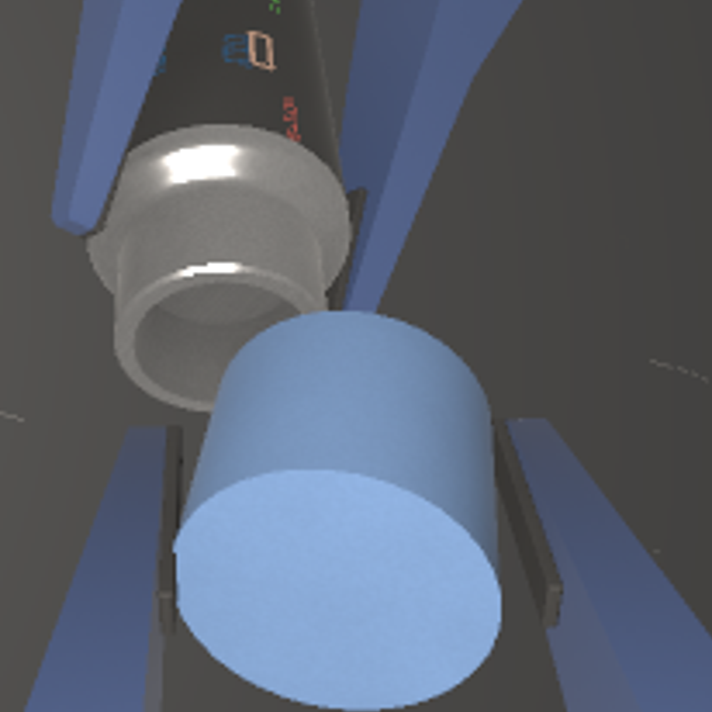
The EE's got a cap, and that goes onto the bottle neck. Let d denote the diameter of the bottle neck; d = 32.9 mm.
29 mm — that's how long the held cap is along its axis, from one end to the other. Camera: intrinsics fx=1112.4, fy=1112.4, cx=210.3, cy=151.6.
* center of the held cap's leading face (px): (351, 423)
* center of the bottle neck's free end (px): (222, 345)
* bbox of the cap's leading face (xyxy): [217, 309, 491, 525]
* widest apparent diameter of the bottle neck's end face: 208 px
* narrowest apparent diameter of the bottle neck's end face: 141 px
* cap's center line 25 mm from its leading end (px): (334, 566)
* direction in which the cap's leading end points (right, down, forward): [0.19, -0.44, 0.88]
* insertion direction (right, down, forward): [-0.02, -0.62, 0.79]
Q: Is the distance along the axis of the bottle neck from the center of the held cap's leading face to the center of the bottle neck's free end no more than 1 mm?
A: no
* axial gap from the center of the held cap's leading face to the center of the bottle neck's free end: 19.3 mm
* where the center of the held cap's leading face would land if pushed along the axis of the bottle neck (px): (336, 317)
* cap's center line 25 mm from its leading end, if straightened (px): (376, 596)
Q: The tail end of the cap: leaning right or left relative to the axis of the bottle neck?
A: left
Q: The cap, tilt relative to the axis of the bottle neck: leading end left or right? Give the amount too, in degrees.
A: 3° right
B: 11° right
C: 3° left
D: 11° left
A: B
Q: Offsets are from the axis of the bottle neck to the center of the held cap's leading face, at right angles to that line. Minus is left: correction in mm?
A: -17.3 mm
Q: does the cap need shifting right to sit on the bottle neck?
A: no
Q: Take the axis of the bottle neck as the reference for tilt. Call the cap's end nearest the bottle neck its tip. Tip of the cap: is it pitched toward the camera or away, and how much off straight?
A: Away, 12°
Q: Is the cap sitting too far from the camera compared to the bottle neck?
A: No
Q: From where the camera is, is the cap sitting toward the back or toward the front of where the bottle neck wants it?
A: front
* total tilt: 16°
